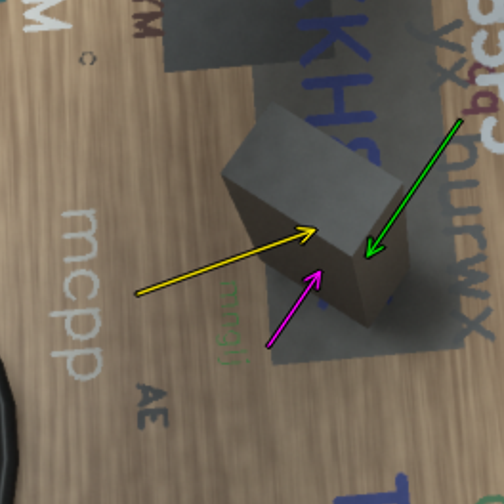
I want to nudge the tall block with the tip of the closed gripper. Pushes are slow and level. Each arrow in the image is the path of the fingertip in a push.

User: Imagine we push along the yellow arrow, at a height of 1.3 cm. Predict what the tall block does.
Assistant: It slides, and turns clockwise by about 35° (seen from above).
